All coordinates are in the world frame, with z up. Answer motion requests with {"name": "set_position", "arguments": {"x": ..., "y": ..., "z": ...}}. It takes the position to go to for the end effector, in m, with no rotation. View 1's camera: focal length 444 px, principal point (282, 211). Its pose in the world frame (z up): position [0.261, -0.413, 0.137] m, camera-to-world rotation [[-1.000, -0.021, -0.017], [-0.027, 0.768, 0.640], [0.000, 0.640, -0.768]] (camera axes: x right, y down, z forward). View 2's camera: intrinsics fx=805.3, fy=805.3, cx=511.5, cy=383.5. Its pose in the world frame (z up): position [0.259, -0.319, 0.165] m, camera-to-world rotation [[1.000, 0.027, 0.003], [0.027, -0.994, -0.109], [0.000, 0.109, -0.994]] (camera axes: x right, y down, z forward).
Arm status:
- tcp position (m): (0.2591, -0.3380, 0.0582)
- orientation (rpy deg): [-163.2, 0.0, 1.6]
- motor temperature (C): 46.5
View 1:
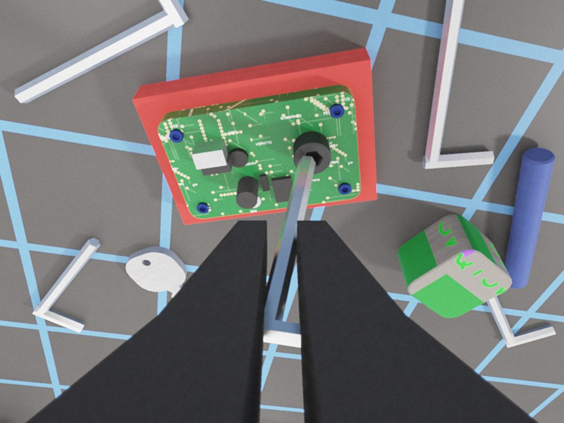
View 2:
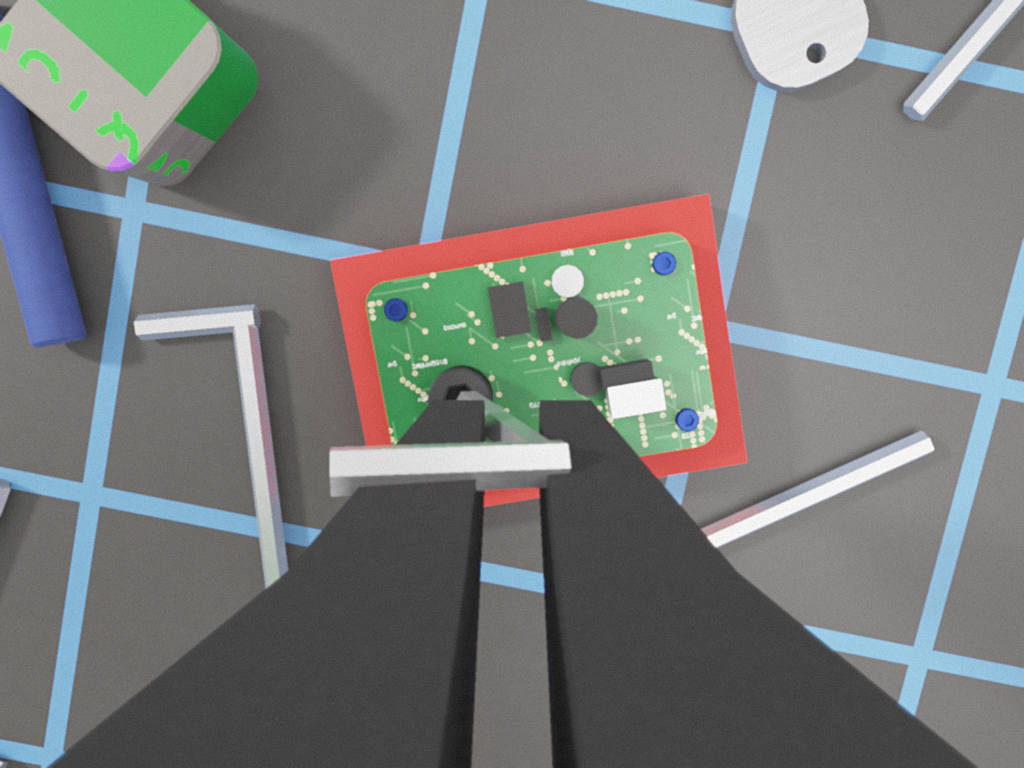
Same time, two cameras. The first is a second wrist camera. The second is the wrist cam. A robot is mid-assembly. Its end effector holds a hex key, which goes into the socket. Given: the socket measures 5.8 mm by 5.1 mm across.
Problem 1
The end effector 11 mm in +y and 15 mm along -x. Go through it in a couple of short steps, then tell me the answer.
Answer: Now at (0.2591, -0.3380, 0.0582)
Move by (-0.0150, 0.0110, 0.0000)
x: 0.2591 - 0.0150 = 0.2441
y: -0.3380 + 0.0110 = -0.3270
z: 0.0582 + 0.0000 = 0.0582
Answer: {"name": "set_position", "arguments": {"x": 0.2441, "y": -0.3270, "z": 0.0582}}
